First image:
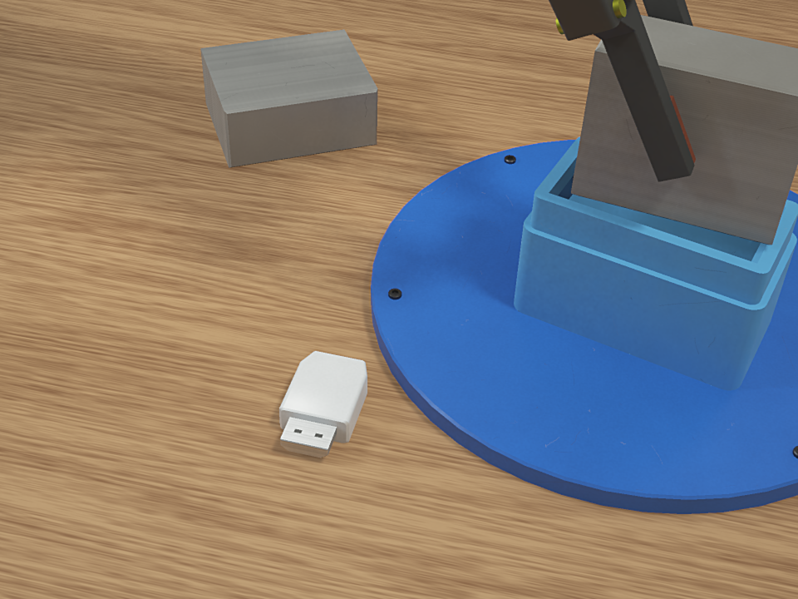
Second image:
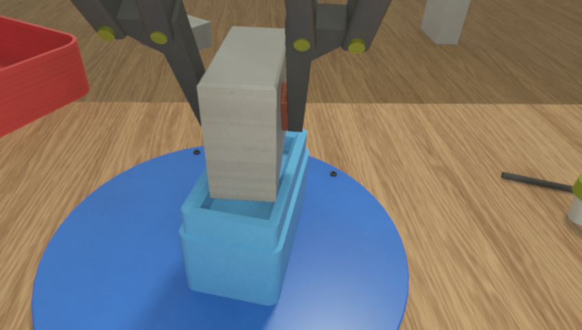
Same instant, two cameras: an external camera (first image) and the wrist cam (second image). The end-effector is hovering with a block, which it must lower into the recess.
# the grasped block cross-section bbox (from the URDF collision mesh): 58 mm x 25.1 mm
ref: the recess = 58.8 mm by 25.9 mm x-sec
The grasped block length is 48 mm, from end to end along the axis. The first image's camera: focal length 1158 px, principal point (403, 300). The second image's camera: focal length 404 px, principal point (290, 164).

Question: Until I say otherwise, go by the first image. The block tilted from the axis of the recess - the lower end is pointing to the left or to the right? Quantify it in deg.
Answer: 0 deg

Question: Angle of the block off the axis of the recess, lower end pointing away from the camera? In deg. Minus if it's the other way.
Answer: -1

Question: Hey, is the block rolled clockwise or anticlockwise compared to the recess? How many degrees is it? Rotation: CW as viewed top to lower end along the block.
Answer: 7 deg anticlockwise

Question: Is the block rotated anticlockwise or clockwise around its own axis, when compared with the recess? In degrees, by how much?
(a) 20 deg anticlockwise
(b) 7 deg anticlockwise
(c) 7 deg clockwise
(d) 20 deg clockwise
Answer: b

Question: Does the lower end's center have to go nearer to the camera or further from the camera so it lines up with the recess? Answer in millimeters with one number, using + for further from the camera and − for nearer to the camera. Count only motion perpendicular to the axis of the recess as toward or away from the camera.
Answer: 0.3
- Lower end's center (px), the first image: (677, 197)
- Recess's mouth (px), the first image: (667, 200)
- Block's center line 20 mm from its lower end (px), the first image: (691, 139)
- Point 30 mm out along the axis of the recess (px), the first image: (686, 113)
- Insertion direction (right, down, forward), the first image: [-0.03, 0.74, 0.67]
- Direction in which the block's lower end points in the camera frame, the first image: [-0.04, 0.76, 0.65]
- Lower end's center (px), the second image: (253, 157)
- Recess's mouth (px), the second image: (252, 164)
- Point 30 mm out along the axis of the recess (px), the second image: (252, 103)
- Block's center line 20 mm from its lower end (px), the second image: (252, 117)
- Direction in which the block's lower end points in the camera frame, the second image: [-0.03, 0.81, 0.59]
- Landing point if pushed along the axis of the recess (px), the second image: (253, 160)
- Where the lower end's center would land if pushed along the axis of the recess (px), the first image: (676, 202)

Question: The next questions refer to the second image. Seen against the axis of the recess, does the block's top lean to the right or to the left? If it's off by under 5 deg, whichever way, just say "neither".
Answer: neither
